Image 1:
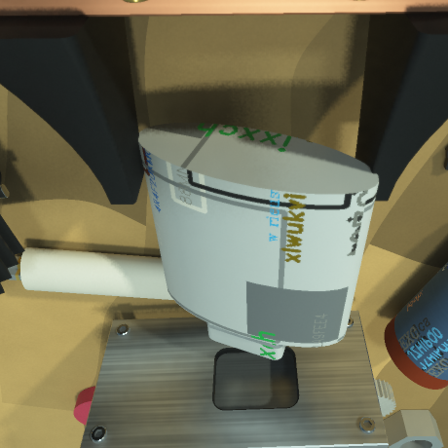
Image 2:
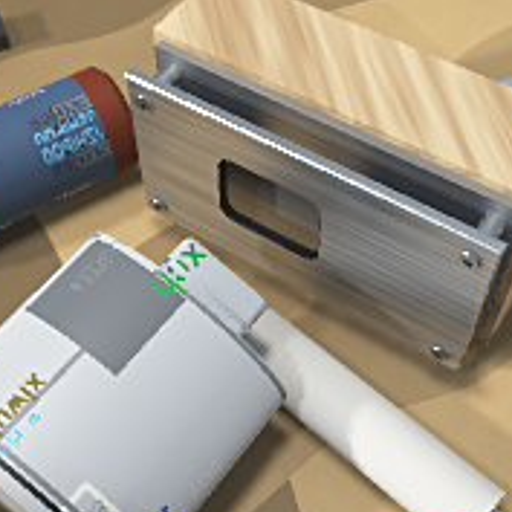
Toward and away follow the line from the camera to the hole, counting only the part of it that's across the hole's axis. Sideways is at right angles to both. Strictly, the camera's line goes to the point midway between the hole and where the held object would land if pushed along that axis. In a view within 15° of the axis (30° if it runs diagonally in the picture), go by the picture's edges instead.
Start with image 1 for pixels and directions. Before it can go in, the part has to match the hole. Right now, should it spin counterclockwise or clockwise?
counterclockwise
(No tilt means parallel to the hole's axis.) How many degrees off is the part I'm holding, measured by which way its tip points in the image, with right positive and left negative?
-2.4°
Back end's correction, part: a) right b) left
b
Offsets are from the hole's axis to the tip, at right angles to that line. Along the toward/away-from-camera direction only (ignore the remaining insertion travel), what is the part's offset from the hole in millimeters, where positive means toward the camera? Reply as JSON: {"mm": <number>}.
{"mm": -5.7}
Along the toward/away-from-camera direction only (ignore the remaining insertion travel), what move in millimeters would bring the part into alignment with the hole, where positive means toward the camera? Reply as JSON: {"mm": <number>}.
{"mm": 5.7}
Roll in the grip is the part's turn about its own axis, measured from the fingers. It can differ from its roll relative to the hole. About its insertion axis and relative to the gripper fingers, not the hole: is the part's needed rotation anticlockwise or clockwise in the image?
anticlockwise
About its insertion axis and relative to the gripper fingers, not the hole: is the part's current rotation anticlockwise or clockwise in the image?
clockwise
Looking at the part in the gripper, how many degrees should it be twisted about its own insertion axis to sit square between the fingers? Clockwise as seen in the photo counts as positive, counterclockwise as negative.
-20.4°
